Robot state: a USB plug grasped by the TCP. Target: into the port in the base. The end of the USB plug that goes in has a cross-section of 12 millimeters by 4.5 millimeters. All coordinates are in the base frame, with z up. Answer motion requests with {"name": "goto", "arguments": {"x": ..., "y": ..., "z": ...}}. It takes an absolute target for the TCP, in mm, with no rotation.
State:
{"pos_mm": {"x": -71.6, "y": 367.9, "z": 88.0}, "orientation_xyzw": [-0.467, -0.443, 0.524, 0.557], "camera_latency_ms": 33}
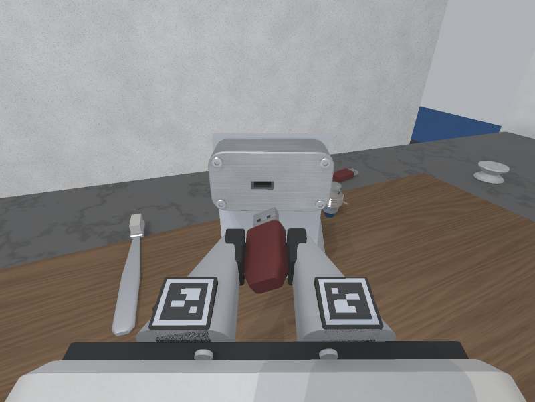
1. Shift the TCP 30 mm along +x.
{"name": "goto", "arguments": {"x": -41.6, "y": 367.9, "z": 88.0}}
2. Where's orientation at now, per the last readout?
[-0.467, -0.443, 0.524, 0.557]
